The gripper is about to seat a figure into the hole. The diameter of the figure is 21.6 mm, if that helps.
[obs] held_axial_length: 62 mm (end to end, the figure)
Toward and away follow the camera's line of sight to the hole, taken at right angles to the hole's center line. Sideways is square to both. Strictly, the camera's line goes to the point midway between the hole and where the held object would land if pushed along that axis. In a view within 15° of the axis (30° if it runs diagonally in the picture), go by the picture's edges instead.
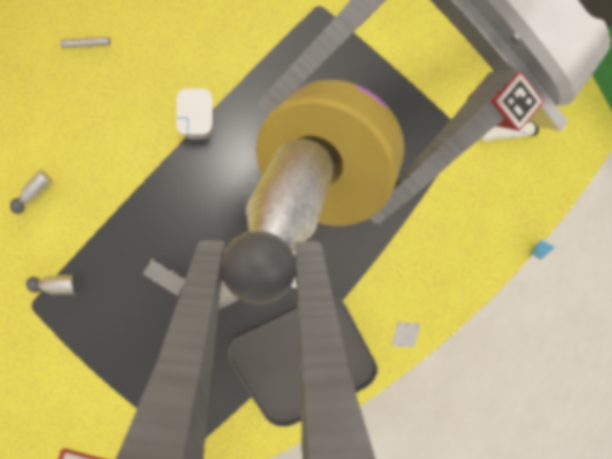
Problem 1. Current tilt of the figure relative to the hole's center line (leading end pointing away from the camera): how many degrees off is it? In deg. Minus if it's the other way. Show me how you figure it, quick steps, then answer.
If it were straight, the figure would be seen about 38° from end-on
It's seen about 33° from end-on
Its rear end leans 38 - 33 = 5° closer to the camera, so its leading end points farther from the camera
Answer: 5
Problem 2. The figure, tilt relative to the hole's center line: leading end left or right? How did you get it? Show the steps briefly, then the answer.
Leading end at (303, 164)
50 mm back along its center line: (261, 260)
If it were straight, that would be at (234, 256)
The difference has a component of 24.1 px right
At about 3.77 px/mm, that's 24.1 / 3.77 = 6.4 mm
Its rear end leans asin(6.4 / 50) = 7° that way, so its leading end points left
Answer: left
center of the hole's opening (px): (315, 161)
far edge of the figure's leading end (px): (290, 183)
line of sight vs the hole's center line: 37°
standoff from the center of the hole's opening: 5.0 mm
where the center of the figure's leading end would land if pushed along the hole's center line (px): (308, 158)
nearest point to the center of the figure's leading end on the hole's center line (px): (310, 168)
